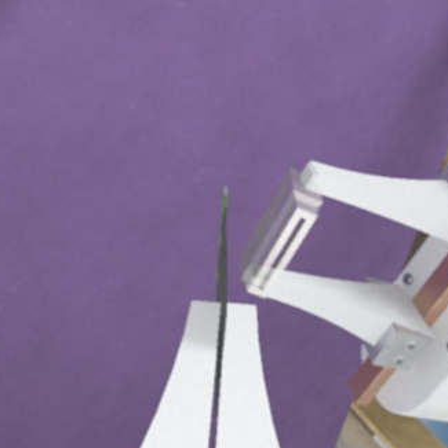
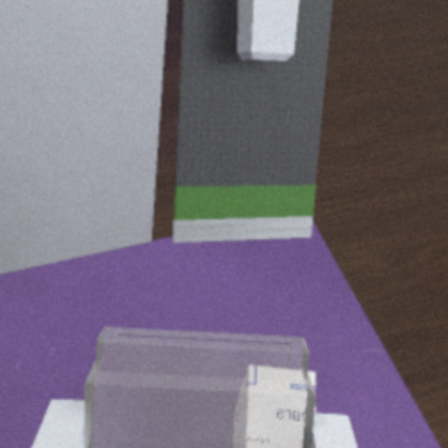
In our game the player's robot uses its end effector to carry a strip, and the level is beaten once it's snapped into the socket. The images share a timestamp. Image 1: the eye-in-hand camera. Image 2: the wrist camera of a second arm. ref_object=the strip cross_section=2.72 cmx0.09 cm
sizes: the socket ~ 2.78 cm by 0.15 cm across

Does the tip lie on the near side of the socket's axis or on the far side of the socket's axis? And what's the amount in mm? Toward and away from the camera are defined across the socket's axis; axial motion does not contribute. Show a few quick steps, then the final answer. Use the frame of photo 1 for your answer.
Photo 1: tip at (221, 232), socket at (280, 255)
Photo 2: tip at (243, 239), socket at (203, 337)
Let g be the gap along the axis, d the offset away from photo 1's camera, and s the offset to the right in photo 1
s ≈ -16.4 mm
In photo 1 it looks -7.1 mm out along the axis: 0.56 g + 0.83 d + 0.07 s = -7.1
In photo 2 it looks 18.5 mm out along the axis: 0.94 g - 0.15 d - 0.3 s = 18.5
Solving: g = 12.0 mm, d = -15.3 mm
=> 15.3 mm to the near side

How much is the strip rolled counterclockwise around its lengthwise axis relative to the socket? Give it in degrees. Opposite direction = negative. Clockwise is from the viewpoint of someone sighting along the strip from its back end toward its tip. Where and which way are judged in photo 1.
21

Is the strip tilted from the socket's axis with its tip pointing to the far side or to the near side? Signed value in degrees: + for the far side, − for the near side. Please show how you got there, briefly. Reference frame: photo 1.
Tip at (221, 232)
30 mm back along its center line: (221, 306)
If it were straight, that would be at (214, 304)
The difference has a component of 2.2 px to the far side
At about 3.68 px/mm, that's 2.2 / 3.68 = 0.6 mm
Its back end leans asin(0.6 / 30) = 1° that way, so its tip points to the near side
=> -1

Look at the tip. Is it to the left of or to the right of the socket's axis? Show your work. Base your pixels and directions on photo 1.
Tip at (221, 232), socket at (280, 255)
Gap along the axis ≈ 12.1 mm
Pushed straight in, it lands at (223, 210)
Its miss has a component of 57.0 px left
Scale that way ≈ 3.47 px/mm
Offset = 57.0 / 3.47 = 16.4 mm
=> Left

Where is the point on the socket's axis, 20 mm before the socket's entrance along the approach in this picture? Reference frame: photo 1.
(284, 298)

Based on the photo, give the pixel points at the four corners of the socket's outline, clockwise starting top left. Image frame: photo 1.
(300, 217), (305, 219), (262, 290), (257, 288)

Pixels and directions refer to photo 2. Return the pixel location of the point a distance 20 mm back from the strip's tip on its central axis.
(251, 129)

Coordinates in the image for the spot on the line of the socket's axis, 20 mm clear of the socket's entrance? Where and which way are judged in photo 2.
(209, 214)

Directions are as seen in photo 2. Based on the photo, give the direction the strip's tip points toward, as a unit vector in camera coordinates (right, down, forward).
[-0.05, 0.96, 0.27]

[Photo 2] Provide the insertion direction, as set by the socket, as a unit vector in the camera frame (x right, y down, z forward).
[-0.05, 0.97, 0.22]

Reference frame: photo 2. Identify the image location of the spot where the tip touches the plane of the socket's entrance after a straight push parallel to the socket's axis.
(239, 301)
